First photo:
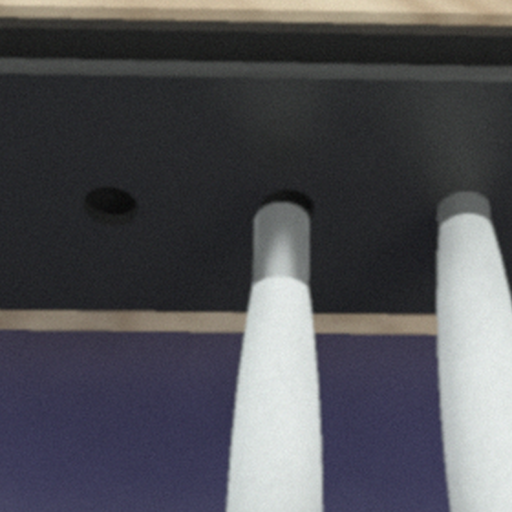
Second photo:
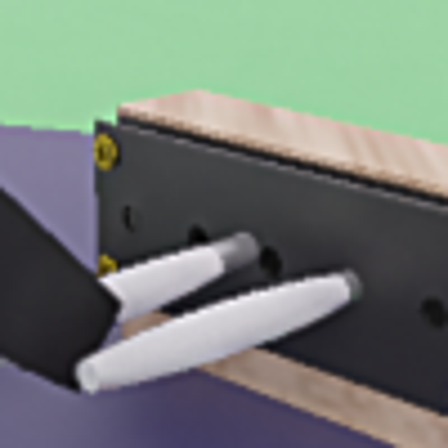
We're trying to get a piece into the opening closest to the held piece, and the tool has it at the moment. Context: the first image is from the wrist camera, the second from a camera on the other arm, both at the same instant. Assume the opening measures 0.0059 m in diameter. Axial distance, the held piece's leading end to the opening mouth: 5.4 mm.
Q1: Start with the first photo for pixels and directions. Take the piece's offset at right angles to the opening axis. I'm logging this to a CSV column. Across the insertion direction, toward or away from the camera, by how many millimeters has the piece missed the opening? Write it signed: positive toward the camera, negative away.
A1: 4.0
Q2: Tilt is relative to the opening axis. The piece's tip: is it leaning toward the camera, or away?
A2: toward
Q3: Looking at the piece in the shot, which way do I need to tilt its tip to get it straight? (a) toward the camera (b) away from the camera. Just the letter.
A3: b
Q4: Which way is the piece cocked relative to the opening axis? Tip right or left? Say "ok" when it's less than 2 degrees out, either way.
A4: ok
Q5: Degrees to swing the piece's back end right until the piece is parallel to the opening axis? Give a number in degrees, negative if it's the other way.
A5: 1
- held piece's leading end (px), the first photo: [282, 219]
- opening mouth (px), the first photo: [287, 208]
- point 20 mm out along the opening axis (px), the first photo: [287, 355]
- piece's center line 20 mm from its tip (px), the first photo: [278, 384]
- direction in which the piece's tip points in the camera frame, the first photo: [0.01, -0.86, 0.51]
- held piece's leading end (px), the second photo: [247, 247]
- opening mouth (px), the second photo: [270, 262]
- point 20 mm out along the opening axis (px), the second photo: [191, 287]
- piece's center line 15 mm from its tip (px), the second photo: [186, 271]
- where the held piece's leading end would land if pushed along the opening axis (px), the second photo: [268, 241]
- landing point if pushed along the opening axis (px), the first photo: [282, 182]
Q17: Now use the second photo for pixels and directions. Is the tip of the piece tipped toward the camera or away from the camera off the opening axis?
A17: toward
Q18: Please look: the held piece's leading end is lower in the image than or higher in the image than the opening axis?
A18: higher
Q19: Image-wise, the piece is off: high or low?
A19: High
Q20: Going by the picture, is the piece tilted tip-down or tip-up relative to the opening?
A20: tip-up
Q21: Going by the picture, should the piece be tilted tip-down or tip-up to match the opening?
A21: tip-down
